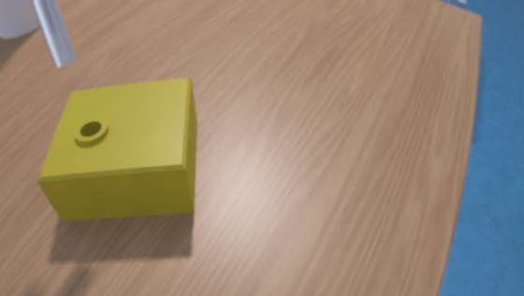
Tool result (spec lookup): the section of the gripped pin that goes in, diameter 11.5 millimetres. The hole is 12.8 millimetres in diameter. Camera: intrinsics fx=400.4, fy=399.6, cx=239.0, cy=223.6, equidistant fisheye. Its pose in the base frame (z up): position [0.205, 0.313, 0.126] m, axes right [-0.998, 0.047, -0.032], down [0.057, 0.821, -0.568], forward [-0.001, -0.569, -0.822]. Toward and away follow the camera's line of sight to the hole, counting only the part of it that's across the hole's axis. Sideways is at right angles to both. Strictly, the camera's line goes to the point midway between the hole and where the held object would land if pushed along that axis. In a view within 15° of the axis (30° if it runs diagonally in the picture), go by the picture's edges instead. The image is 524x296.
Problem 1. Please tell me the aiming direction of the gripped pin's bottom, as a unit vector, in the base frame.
[-0.16, 0.31, -0.94]
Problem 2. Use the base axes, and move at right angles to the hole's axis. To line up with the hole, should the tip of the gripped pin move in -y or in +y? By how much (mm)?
0.0 mm
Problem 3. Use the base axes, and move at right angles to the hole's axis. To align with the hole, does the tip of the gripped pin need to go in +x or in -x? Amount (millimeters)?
-x, 0.2 mm
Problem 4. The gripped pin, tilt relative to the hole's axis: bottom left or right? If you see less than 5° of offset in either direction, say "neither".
neither
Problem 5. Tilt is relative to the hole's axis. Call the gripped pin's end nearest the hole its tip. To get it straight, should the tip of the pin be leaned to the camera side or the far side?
Lean it 20° to the far side.
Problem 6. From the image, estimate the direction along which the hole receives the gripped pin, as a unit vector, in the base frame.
[0.00, 0.00, -1.00]
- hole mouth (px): [90, 128]
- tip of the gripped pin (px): [65, 63]
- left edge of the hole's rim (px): [80, 133]
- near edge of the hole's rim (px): [93, 135]
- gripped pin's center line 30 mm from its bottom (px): [45, 6]
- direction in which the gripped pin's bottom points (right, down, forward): [0.21, 0.78, 0.59]
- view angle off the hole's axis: 53°
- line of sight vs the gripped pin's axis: 83°
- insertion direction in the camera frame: [0.03, 0.57, 0.82]
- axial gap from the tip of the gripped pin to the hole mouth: 43.7 mm
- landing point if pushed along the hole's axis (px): [90, 128]
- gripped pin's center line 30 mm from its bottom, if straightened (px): [47, 9]
